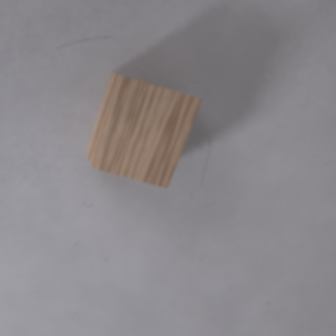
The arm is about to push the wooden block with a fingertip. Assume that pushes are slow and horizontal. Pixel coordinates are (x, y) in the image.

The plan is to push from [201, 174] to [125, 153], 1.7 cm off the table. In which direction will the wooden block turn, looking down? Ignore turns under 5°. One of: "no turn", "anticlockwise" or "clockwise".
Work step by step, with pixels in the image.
In the image, it goes mostly left.
The center of mass is at [138, 128].
The push's line passes below the center of mass.
Pushing left, below the center of mass, turns it clockwise.
Answer: clockwise
